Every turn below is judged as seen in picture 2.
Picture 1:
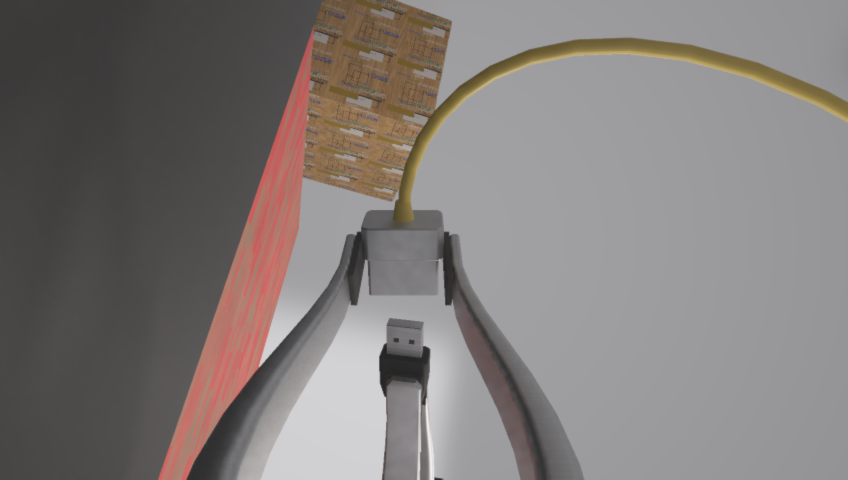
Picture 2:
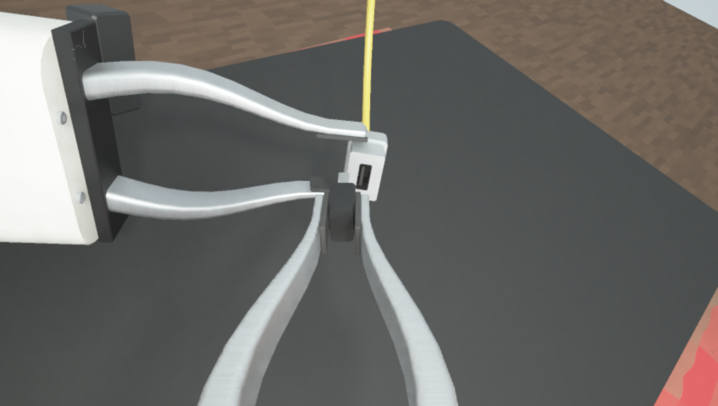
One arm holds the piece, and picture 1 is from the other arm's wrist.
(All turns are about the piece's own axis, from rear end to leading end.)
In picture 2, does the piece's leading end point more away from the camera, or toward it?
Away
